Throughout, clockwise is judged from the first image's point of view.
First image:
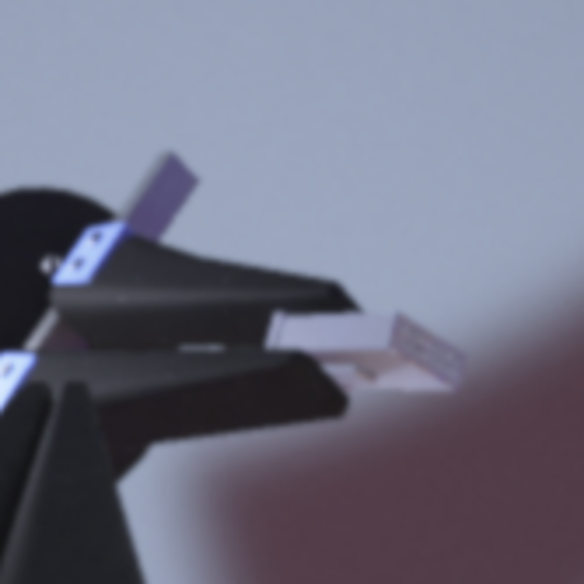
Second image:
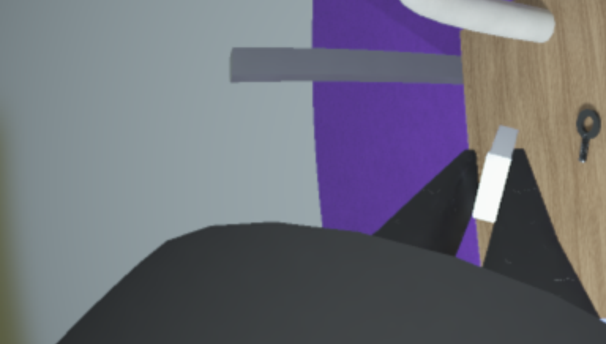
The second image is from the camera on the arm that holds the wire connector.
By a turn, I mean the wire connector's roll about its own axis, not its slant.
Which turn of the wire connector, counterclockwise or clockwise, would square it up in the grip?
clockwise

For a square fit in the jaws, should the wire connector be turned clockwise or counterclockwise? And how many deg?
17° clockwise
